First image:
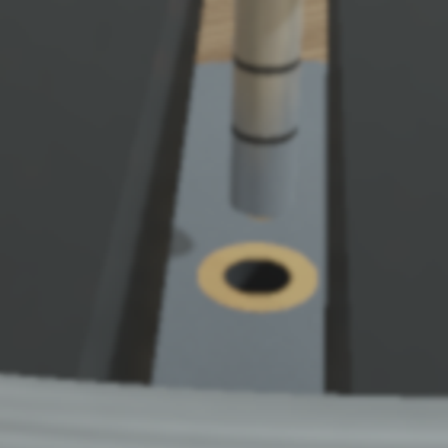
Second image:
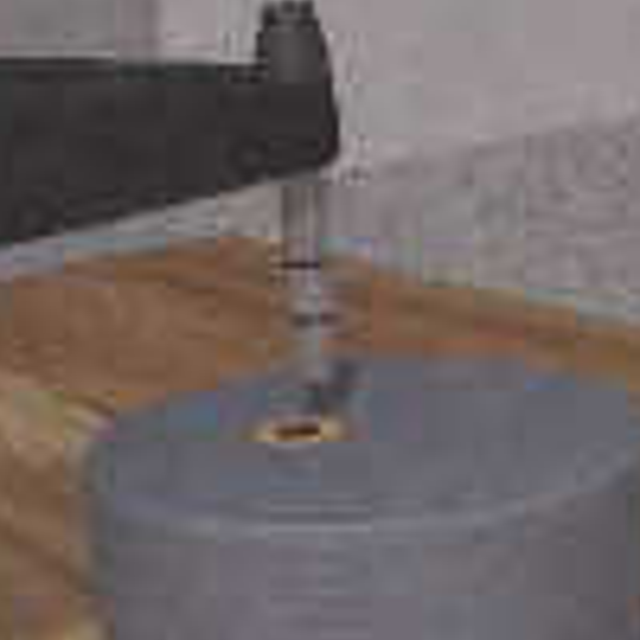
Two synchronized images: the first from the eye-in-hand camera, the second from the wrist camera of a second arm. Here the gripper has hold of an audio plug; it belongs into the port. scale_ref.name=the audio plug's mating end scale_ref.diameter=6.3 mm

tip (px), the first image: (261, 208)
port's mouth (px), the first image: (257, 276)
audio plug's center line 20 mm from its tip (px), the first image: (267, 26)
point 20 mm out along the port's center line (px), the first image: (264, 100)
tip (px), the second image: (316, 384)
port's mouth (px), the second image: (297, 431)
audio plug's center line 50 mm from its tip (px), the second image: (287, 4)
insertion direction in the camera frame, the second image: [0.08, 0.95, 0.29]
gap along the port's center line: 6.2 mm
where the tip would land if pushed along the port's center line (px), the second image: (320, 428)
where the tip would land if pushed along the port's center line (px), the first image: (259, 259)
